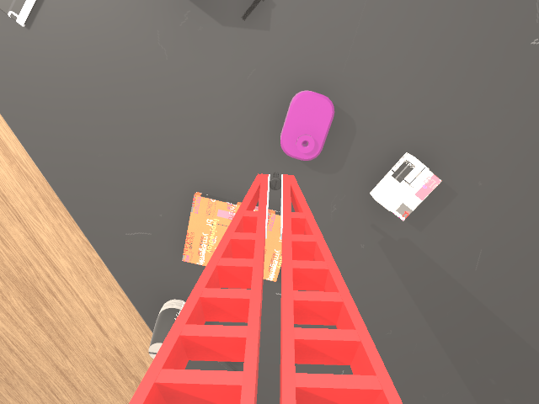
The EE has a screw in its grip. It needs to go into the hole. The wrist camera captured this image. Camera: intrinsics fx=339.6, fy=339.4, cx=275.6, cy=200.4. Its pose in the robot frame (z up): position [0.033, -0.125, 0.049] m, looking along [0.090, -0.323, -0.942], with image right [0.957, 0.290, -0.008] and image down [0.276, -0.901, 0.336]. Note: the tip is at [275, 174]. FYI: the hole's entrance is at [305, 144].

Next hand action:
Move the screw 18 mm right and 9 mm toward the top of the picture. Then push it straight in.
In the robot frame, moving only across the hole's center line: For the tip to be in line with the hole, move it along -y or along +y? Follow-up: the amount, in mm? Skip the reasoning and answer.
+y, 13 mm
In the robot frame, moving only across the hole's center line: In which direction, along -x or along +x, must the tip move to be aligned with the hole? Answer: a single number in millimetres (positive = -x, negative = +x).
-14
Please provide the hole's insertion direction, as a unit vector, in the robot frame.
[0.00, 0.00, -1.00]
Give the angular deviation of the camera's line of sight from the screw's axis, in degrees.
15°
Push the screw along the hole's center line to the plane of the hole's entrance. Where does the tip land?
[276, 158]
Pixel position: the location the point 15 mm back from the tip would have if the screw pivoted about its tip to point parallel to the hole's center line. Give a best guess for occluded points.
[275, 182]
